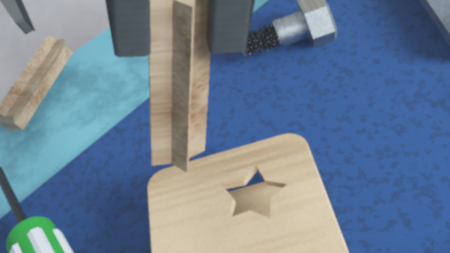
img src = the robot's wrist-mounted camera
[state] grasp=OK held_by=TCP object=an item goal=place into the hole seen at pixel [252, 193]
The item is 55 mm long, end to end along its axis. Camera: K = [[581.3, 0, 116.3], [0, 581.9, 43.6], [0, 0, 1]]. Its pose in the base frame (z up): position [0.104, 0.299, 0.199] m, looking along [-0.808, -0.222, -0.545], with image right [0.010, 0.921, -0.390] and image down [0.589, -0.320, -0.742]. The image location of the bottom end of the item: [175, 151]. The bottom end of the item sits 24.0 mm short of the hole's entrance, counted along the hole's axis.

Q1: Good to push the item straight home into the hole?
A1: No. Swing the item's rear end 20 degrees left and 5 degrees farther from the camera, pivoting on its tip. Move the item 15 mm right and 5 mm closer to the camera. Then guide it straight in.
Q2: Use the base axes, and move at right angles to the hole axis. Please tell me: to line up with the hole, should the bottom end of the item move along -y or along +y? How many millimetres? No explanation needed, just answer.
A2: +y, 16 mm
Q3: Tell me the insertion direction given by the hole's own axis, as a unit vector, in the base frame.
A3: [0.00, 0.00, -1.00]
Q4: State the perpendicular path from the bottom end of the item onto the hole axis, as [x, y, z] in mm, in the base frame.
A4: [2.3, 16.0, 0.0]
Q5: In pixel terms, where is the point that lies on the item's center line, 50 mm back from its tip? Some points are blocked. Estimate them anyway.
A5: [177, 5]
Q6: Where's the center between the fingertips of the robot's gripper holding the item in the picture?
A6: [177, 37]
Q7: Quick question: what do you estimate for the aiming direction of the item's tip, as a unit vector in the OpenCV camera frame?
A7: [0.05, 0.80, 0.60]
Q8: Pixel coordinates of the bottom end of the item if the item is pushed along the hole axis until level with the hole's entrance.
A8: [200, 201]
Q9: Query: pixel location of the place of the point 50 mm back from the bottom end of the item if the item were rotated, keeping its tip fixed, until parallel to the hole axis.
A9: [105, 18]
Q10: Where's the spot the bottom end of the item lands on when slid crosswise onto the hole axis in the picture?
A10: [229, 141]
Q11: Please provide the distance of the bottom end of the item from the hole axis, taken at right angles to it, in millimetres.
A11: 16 mm
